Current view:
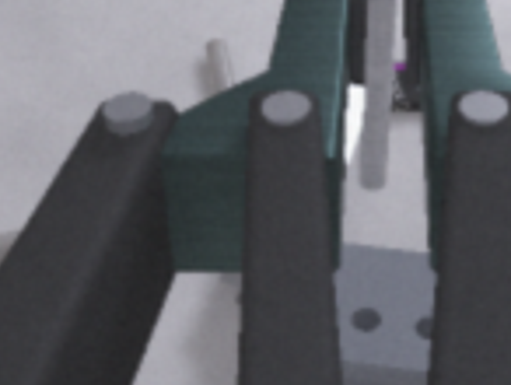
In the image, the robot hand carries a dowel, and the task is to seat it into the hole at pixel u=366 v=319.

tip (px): [372, 181]
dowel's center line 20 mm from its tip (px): [377, 78]
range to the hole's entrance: 17.9 cm
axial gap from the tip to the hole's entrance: 19.6 mm
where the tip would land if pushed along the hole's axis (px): [370, 270]
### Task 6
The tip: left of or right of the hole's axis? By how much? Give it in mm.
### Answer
0.5 mm right
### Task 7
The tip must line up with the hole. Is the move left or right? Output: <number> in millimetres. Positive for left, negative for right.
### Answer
0.5
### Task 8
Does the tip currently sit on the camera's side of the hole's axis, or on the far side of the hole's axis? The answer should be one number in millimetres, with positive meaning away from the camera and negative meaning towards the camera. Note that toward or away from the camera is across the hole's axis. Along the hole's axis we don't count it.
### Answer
10.4
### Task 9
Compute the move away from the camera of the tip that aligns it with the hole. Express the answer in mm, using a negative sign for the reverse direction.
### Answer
-10.4
